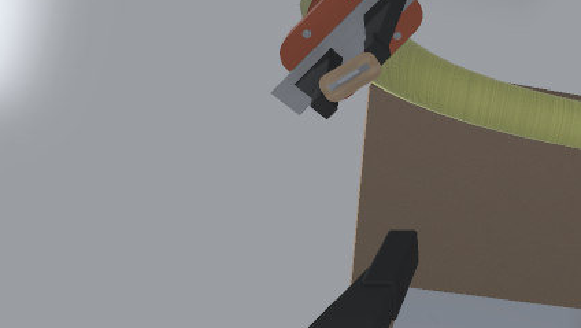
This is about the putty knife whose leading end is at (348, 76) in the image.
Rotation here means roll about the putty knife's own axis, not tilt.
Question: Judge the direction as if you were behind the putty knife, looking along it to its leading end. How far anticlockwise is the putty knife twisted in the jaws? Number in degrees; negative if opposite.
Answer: 13.9
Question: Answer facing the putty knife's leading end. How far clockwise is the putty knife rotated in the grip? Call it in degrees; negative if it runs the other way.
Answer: 13.9
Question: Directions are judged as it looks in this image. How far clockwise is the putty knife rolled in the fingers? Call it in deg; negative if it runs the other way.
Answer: 13.9
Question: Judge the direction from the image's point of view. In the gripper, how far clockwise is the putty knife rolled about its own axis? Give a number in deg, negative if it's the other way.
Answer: 13.9
